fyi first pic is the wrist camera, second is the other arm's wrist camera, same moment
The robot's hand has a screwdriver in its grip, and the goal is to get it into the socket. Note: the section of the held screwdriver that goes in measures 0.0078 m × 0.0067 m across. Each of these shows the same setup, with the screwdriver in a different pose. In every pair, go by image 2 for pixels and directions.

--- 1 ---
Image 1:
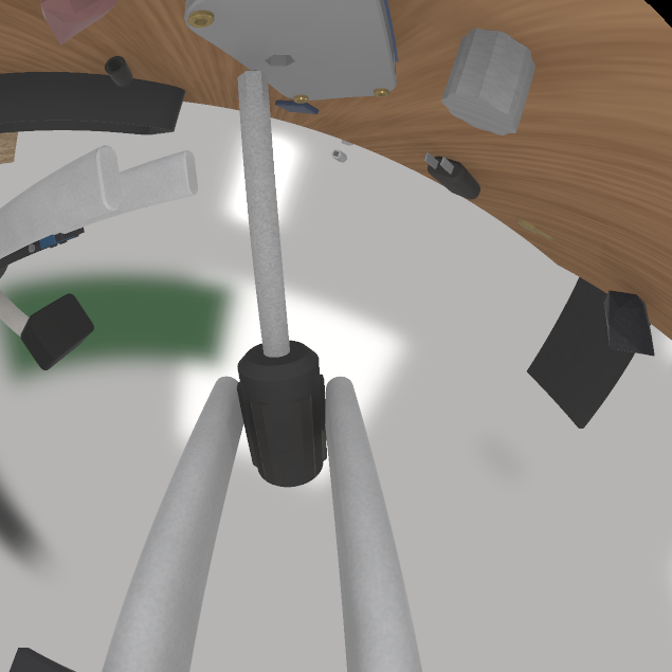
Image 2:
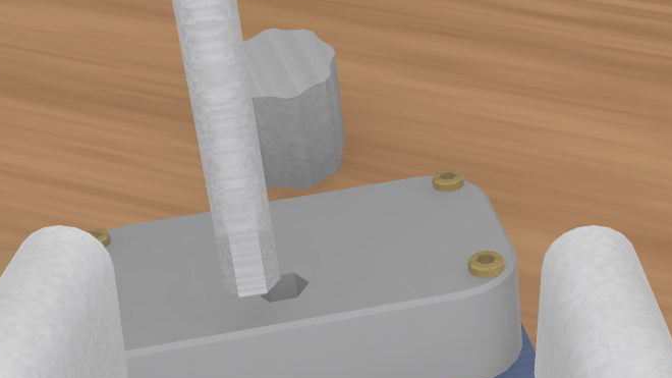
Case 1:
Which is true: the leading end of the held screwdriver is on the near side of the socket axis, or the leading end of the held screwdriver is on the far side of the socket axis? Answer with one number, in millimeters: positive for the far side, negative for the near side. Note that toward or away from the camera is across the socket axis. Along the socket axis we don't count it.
-6.2

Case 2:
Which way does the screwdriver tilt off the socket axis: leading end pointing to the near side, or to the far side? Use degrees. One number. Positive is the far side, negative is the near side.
-2

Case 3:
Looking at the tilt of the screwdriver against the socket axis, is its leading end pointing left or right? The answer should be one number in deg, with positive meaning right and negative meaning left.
-1

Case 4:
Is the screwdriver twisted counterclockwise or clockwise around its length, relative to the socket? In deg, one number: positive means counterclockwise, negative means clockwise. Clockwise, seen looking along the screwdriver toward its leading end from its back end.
-1

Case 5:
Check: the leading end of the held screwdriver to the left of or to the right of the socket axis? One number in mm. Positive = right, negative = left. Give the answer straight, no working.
-4.0

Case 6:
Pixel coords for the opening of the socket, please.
(281, 287)

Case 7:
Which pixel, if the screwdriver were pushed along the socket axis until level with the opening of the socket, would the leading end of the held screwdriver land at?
(258, 315)

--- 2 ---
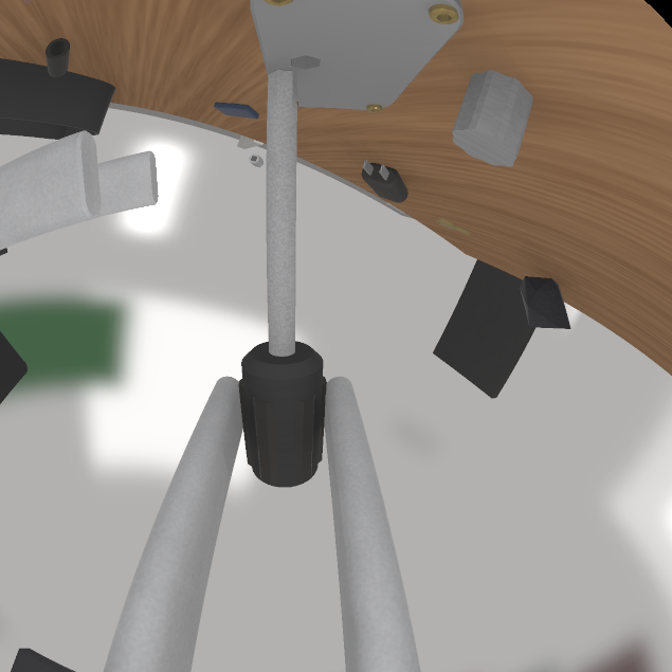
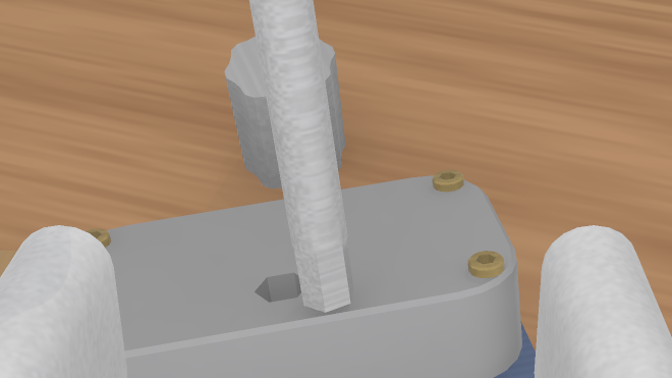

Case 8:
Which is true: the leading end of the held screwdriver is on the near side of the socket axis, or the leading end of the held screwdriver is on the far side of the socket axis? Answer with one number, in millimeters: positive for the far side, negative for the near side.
-5.9

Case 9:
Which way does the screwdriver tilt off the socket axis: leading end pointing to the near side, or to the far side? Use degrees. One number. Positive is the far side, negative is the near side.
+1

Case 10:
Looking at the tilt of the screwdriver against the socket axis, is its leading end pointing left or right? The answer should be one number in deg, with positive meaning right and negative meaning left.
0

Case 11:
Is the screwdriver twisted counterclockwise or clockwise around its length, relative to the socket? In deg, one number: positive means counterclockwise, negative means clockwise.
+17

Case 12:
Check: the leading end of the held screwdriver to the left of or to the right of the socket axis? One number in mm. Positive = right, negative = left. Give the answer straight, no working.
+6.4

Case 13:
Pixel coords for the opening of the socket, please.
(281, 287)

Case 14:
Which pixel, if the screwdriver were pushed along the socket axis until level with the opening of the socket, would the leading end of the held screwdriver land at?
(329, 300)

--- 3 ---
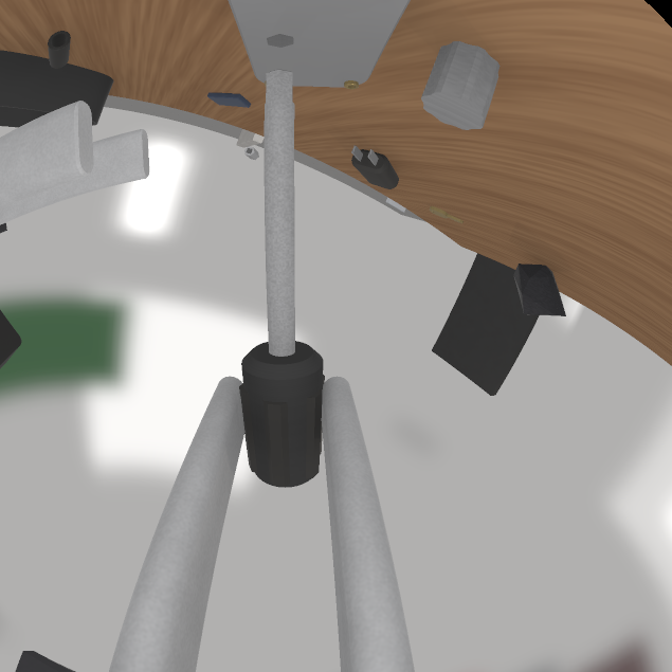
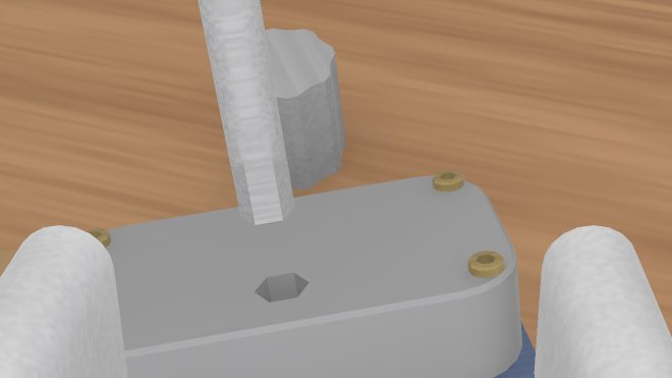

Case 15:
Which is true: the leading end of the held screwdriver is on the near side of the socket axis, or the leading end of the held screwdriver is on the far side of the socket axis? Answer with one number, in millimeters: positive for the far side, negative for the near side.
0.0

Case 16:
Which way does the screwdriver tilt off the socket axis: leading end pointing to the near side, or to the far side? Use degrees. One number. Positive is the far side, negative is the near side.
0

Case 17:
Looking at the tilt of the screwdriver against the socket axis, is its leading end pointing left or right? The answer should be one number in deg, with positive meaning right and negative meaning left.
0

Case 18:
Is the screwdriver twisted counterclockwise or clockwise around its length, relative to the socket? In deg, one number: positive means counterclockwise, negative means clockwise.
0

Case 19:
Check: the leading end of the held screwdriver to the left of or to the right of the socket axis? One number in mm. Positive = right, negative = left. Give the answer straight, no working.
0.0

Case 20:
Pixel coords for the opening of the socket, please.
(281, 287)

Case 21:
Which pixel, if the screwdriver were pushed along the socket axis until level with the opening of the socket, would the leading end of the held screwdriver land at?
(281, 287)

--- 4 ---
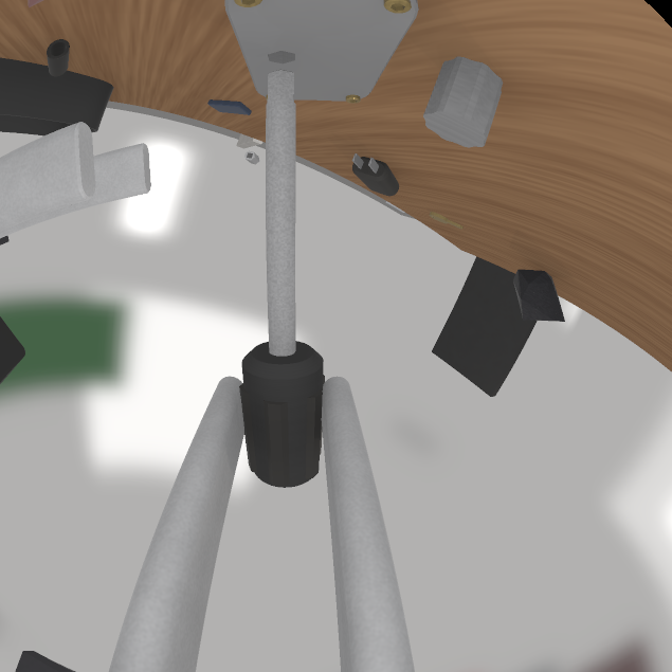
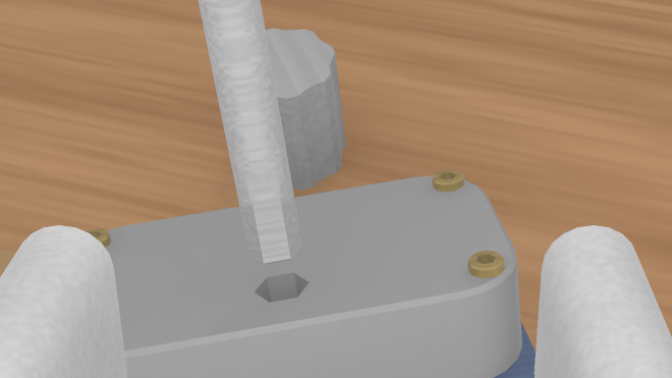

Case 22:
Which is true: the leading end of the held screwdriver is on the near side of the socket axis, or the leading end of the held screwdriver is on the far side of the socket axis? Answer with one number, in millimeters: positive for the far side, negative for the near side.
0.0

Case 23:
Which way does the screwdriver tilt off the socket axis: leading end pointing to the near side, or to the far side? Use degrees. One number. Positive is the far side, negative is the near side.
0

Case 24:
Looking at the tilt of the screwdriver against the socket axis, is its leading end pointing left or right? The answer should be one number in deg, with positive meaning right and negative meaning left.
0

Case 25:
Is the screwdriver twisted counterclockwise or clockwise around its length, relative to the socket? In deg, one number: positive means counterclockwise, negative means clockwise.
0

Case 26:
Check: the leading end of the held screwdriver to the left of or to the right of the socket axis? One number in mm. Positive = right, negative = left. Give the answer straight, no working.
+0.2

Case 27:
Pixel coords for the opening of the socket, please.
(281, 287)

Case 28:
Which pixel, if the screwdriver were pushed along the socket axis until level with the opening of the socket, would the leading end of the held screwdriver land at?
(282, 287)

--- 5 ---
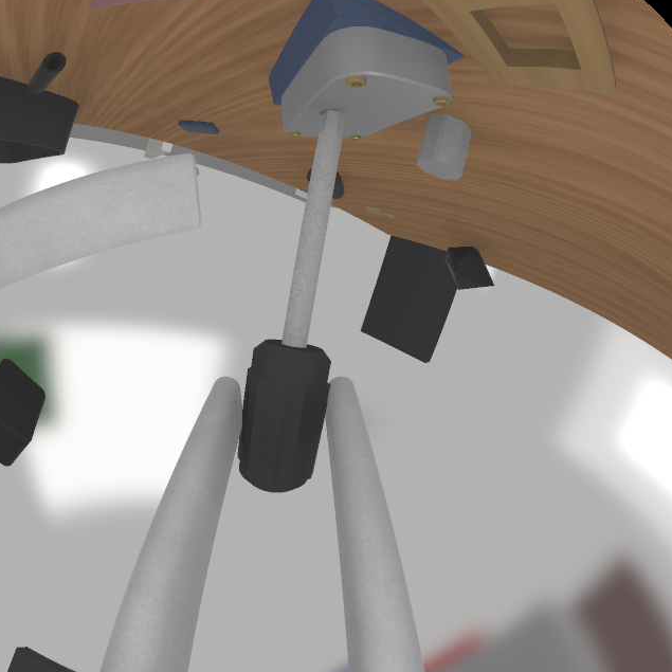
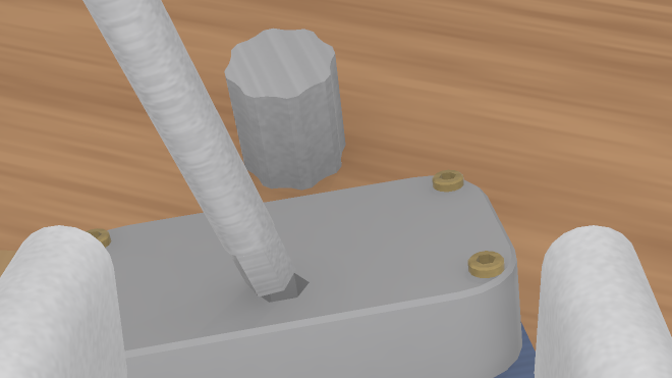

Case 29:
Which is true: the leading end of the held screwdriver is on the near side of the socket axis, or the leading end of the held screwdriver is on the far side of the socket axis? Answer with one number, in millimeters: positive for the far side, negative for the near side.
+0.9

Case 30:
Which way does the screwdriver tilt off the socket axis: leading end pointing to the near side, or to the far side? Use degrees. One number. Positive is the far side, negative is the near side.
+17

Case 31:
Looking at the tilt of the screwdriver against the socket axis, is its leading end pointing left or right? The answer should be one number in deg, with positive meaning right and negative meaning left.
+12

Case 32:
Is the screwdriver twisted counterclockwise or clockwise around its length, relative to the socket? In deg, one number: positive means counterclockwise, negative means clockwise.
-6

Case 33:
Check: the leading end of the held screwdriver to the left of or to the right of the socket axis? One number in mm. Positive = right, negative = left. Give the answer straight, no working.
-1.2

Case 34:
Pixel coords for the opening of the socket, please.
(281, 287)

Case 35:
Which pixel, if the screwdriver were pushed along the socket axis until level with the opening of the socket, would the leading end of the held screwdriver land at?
(273, 285)
